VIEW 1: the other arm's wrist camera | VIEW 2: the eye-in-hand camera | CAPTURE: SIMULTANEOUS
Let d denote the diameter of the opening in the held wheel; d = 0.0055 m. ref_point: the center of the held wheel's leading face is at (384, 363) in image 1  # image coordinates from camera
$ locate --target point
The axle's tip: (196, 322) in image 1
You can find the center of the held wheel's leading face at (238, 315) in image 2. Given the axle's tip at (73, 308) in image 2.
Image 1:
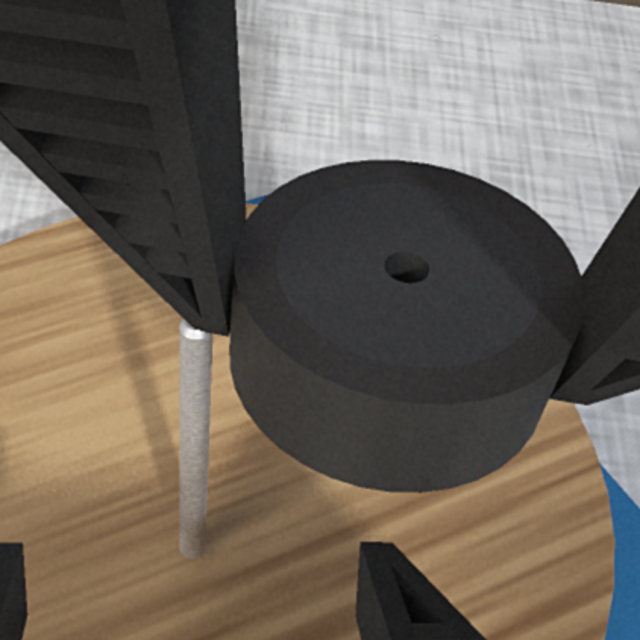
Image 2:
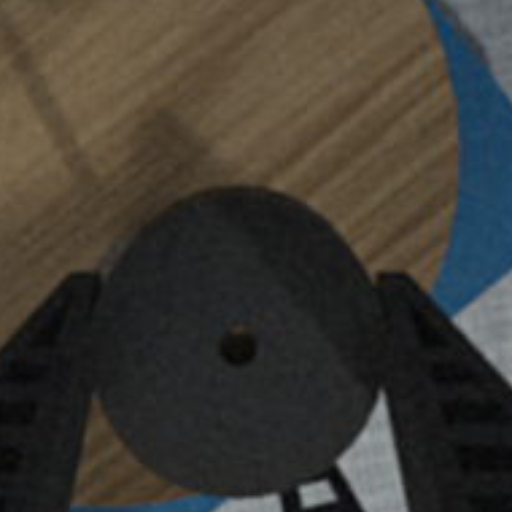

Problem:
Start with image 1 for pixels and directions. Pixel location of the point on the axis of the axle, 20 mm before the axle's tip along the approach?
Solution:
(198, 214)

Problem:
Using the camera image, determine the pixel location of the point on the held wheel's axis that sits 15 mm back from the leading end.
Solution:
(402, 285)

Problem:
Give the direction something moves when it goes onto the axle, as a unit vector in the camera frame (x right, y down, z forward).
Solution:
[-0.01, 0.69, 0.73]

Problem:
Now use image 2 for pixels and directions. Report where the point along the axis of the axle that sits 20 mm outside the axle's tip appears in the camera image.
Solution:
(47, 341)

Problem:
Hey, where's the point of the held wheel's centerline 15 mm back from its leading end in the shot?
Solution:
(238, 341)

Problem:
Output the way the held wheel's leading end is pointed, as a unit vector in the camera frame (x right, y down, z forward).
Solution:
[0.00, 0.04, 1.00]

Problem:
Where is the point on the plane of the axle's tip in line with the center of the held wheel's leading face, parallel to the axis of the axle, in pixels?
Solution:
(238, 315)

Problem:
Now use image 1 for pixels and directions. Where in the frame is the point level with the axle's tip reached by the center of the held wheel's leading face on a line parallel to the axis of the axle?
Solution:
(383, 364)

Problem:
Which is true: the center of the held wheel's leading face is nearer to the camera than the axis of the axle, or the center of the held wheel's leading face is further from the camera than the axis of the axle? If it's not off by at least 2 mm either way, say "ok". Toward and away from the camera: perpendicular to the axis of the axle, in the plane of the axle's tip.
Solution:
nearer

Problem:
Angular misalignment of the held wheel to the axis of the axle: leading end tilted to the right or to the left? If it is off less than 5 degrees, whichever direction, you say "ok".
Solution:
ok

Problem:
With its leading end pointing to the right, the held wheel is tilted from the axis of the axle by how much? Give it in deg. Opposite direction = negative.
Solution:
0

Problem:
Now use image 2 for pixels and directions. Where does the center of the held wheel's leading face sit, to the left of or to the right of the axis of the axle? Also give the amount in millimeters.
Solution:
right, 26.4 mm

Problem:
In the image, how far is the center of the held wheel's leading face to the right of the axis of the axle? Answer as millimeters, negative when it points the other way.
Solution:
26.4
